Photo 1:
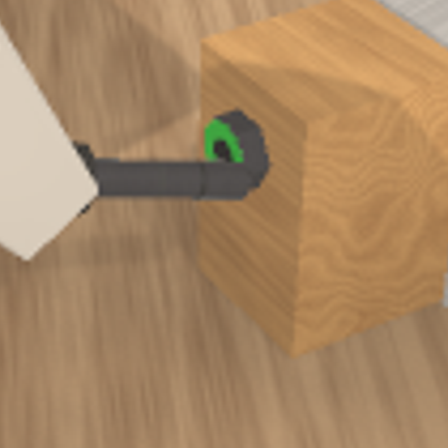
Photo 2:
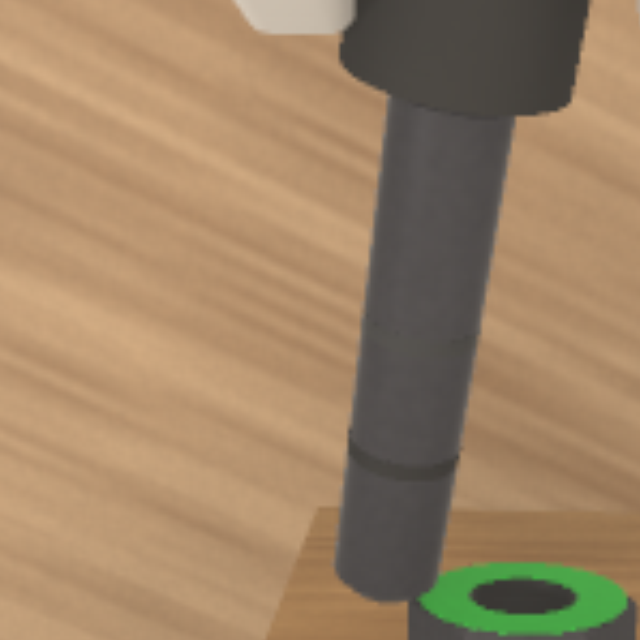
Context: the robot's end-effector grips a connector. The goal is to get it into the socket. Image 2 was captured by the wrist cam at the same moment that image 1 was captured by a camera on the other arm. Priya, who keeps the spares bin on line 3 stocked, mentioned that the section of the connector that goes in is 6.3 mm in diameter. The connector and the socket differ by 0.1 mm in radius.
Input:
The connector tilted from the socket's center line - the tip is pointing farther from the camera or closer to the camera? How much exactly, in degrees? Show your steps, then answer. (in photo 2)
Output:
If it were straight, the connector would be seen about 71° from end-on
It's seen about 55° from end-on
Its rear end leans 71 - 55 = 16° closer to the camera, so its tip points farther from the camera
=> farther, 16°
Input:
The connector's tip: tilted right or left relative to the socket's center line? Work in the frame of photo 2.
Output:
left
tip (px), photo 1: (246, 180)
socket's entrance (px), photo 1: (223, 156)
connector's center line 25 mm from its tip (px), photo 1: (110, 178)
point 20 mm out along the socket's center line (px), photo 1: (121, 190)
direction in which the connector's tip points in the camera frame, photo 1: [0.90, -0.05, 0.42]
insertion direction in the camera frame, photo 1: [0.87, -0.34, 0.36]
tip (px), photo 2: (384, 581)
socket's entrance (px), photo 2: (523, 596)
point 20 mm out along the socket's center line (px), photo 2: (532, 257)
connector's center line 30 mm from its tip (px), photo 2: (456, 74)
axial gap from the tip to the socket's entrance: 0.8 mm
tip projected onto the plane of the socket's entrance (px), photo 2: (384, 594)
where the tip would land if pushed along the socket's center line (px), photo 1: (250, 179)
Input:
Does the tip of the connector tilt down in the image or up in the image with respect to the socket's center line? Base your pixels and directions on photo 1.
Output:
down
